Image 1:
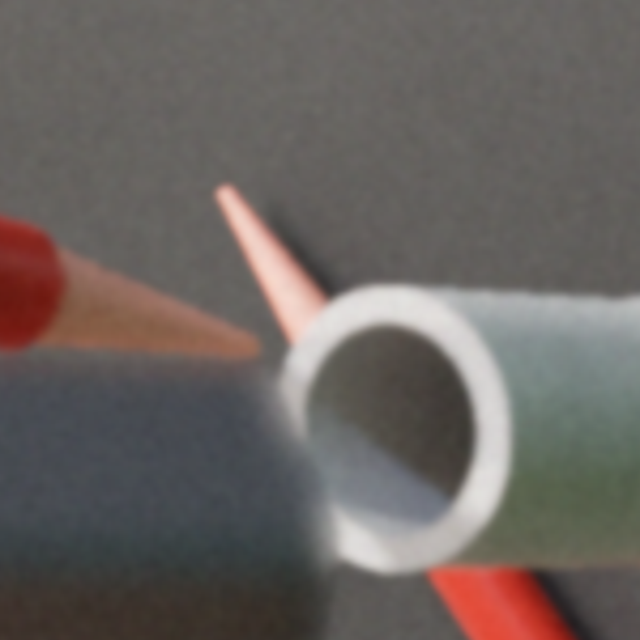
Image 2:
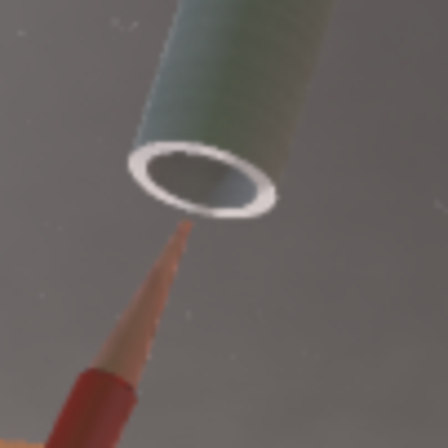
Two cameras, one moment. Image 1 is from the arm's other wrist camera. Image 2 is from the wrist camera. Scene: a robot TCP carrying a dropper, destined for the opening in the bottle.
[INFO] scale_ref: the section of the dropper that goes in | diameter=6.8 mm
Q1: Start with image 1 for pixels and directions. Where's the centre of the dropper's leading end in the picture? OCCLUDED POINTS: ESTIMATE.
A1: (251, 346)
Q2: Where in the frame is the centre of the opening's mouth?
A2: (388, 428)
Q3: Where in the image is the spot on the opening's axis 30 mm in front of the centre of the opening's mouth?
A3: (69, 423)
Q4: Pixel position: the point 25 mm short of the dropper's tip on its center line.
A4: (8, 286)
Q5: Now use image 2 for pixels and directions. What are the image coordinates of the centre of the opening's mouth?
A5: (201, 181)
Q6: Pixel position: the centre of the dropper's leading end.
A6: (187, 221)
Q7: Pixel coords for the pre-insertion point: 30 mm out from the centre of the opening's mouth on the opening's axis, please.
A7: (129, 410)
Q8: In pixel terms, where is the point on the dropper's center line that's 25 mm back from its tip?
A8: (106, 391)
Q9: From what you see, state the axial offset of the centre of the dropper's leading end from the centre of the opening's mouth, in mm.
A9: 0 mm
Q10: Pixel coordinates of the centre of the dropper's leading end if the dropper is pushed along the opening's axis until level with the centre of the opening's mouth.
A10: (187, 220)
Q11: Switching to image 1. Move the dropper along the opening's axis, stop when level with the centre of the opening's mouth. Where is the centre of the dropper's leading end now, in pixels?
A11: (253, 346)
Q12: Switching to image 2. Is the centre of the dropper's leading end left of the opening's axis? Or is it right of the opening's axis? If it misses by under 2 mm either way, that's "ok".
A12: ok
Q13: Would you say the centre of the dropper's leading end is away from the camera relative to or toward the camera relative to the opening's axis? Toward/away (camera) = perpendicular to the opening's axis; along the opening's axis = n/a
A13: Away
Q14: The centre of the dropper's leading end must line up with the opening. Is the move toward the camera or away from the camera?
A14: Toward
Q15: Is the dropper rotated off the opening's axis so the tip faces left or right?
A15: Right
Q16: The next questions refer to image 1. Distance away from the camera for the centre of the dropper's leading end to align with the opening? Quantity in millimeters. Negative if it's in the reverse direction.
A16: -11
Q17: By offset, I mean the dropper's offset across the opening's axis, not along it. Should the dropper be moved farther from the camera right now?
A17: No
